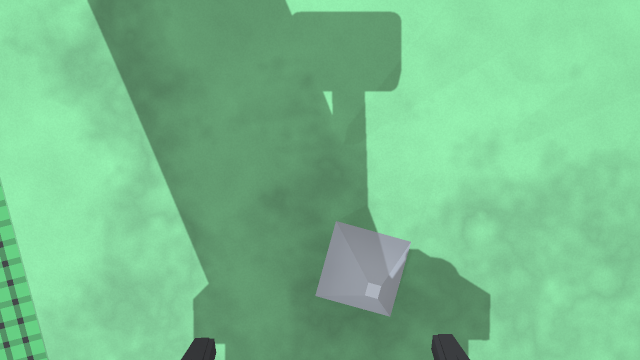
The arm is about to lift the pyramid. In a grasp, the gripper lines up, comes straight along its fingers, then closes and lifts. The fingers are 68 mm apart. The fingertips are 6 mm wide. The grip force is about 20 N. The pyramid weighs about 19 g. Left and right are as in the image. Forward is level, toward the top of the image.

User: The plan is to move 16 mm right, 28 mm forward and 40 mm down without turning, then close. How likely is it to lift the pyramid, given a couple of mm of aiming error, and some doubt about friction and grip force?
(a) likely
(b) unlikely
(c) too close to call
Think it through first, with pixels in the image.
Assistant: Open fingertips: (278, 240) and (449, 237)
Their height above the table: 33 mm
Way in: clear.
Between the pads: nothing. They close 7 mm to the side of it.
Answer: b

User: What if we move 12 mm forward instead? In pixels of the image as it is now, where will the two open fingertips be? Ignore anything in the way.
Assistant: (215, 306) and (431, 303)

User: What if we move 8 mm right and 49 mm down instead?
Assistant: (260, 302) and (423, 300)

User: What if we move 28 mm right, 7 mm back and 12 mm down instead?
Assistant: (306, 353) and (506, 350)

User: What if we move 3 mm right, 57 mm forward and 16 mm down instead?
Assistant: (235, 163) and (430, 160)
